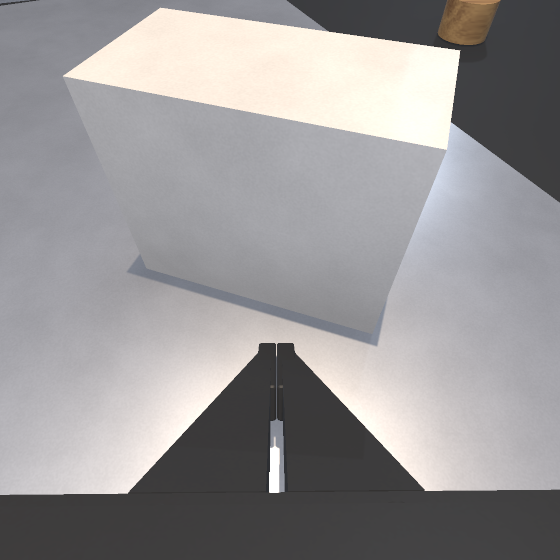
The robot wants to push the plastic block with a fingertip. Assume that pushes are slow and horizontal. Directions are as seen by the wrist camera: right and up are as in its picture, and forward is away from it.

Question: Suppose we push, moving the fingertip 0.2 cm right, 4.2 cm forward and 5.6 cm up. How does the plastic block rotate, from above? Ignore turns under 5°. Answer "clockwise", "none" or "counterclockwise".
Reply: counterclockwise
